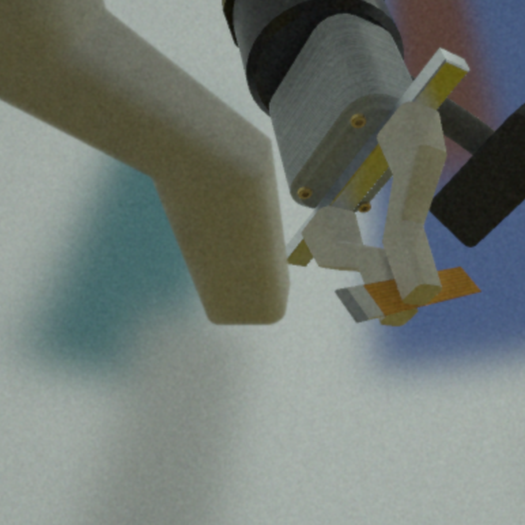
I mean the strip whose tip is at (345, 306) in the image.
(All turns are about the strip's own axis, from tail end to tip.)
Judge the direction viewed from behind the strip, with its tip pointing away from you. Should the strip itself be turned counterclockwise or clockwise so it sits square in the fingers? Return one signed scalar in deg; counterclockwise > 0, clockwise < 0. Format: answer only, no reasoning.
7

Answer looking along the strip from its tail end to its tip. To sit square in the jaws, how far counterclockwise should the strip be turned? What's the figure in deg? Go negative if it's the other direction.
7
